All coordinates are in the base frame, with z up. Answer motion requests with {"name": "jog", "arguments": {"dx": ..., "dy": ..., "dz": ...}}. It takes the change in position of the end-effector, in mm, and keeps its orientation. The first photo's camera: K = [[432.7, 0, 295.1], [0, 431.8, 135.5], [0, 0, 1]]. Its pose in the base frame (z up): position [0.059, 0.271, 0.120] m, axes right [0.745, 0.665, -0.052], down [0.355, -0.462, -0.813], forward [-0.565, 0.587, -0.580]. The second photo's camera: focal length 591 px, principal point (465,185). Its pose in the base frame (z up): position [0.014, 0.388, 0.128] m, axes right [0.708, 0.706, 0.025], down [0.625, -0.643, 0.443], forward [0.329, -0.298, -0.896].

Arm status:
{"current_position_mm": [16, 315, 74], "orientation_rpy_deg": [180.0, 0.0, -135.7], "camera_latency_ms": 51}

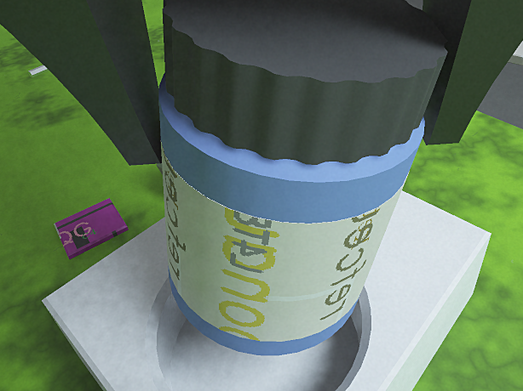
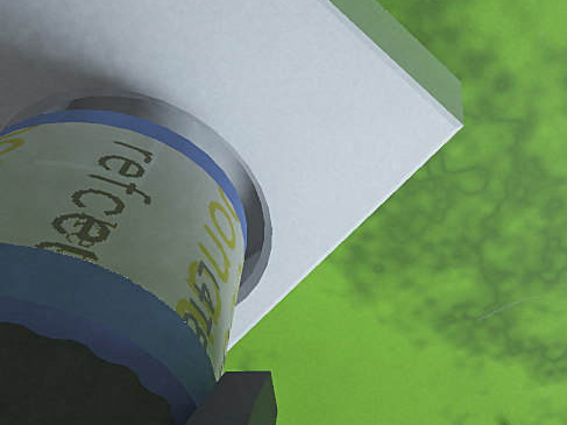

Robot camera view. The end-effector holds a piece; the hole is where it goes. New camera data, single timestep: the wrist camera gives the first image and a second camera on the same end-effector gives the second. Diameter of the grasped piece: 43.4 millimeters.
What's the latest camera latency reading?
51 ms
